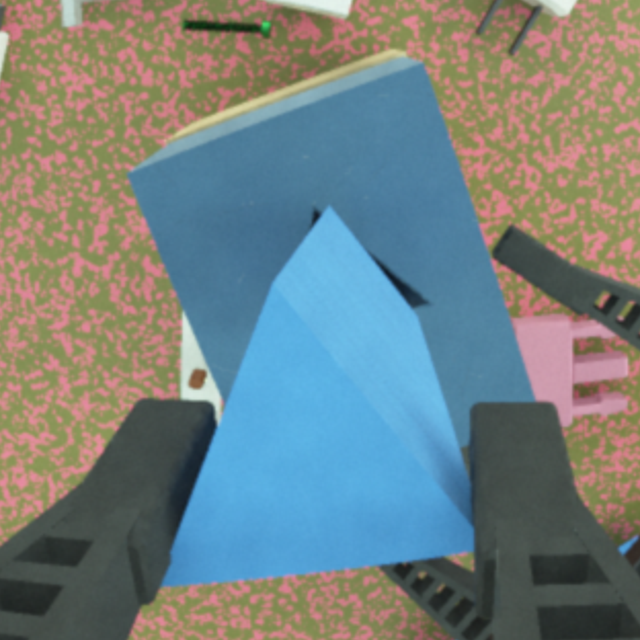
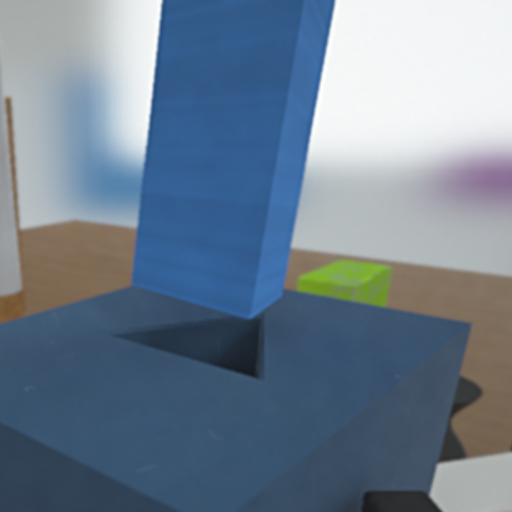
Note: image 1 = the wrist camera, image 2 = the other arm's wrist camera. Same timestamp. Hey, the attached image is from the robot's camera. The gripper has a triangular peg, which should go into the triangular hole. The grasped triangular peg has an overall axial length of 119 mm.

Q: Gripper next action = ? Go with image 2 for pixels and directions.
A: Tilt the triangular peg's tail end 5° to the left and 6° nearer to the camera, pivoting on its tip. Twist it 12° anticlockwise, as seen from its tail end. Shift the triangular peg 1.9 mm to the left and 2.3 mm nearer to the camera. Then push it straight in.
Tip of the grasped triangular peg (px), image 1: [341, 286]
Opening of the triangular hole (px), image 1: [344, 290]
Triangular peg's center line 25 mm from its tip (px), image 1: [337, 305]
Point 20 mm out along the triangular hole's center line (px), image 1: [345, 317]
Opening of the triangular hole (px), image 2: [206, 338]
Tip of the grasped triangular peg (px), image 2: [219, 298]
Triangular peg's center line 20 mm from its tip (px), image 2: [237, 183]
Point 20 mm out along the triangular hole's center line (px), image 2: [213, 228]
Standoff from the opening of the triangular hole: 7.0 mm
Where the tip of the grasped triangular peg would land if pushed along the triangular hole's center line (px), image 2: [217, 335]
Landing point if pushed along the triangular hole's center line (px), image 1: [340, 277]
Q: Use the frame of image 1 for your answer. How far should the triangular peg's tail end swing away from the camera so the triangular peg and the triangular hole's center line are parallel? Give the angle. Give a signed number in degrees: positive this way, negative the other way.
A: +8
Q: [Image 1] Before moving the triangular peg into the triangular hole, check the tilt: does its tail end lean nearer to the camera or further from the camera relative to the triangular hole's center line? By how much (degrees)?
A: 8° nearer
